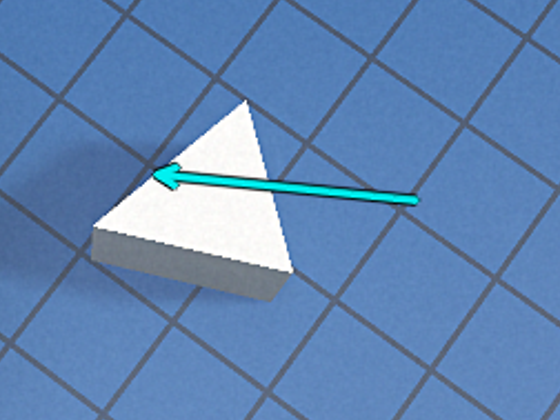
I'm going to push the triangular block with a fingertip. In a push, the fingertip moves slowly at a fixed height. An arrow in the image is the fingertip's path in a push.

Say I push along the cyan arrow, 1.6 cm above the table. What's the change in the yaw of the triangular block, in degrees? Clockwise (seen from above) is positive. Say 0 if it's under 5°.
-49
